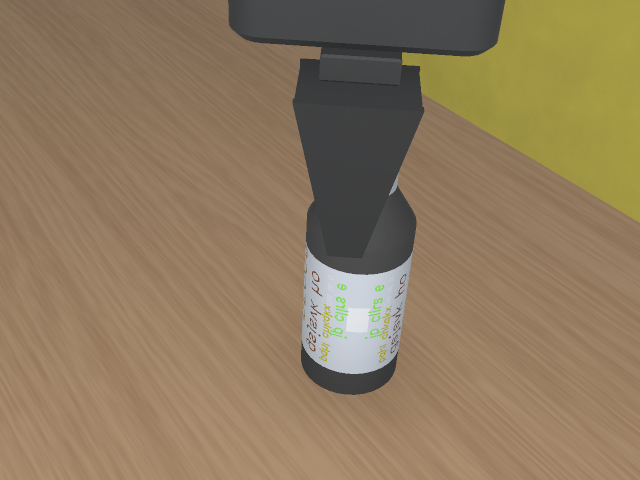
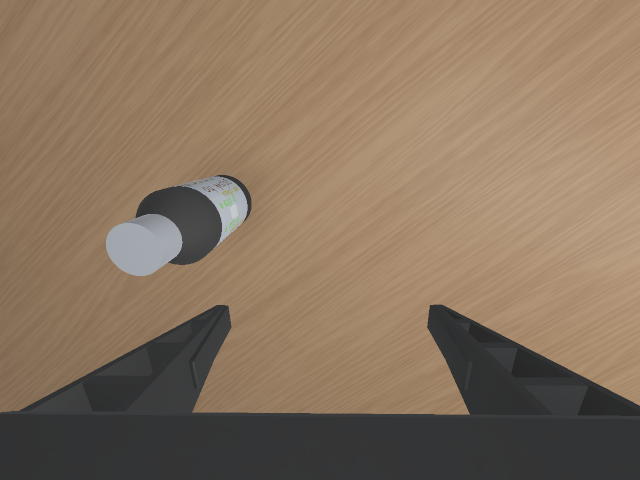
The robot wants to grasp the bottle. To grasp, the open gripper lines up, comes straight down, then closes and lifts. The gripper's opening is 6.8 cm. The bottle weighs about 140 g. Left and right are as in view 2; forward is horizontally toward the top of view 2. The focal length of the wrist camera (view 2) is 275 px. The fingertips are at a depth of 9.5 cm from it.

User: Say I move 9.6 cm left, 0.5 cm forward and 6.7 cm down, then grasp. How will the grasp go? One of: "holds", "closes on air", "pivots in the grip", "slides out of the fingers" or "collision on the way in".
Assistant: holds
